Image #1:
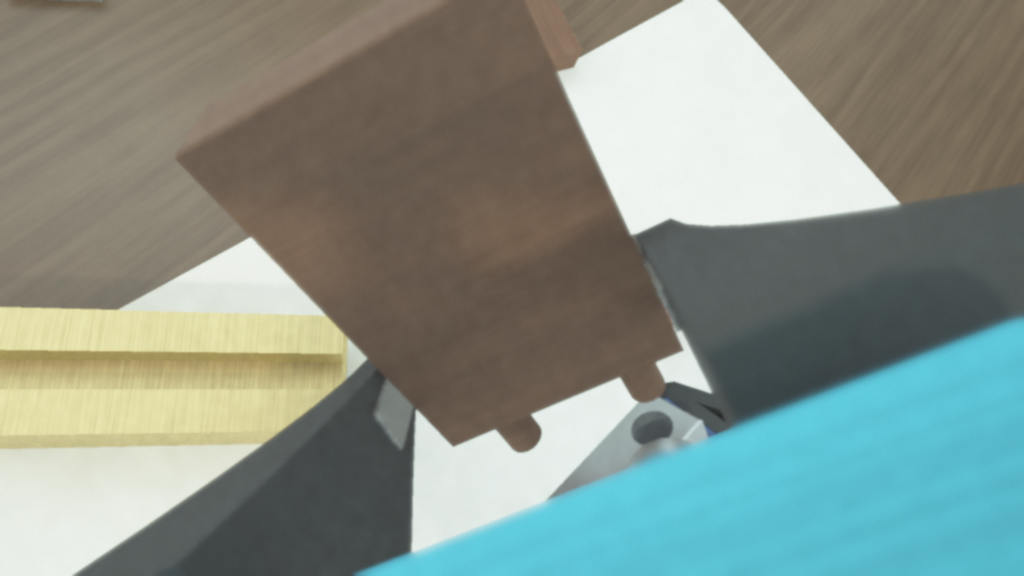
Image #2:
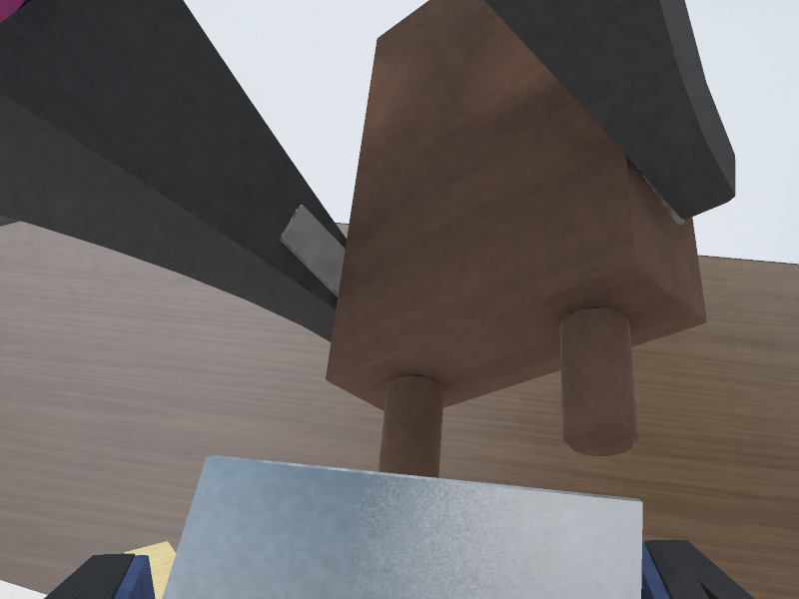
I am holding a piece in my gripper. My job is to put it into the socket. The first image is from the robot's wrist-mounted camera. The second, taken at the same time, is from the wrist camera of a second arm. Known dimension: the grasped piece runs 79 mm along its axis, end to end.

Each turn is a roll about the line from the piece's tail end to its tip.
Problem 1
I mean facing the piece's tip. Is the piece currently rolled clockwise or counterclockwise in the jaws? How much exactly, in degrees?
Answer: 0°
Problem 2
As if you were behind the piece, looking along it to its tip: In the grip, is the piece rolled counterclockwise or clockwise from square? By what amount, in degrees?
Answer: 0°
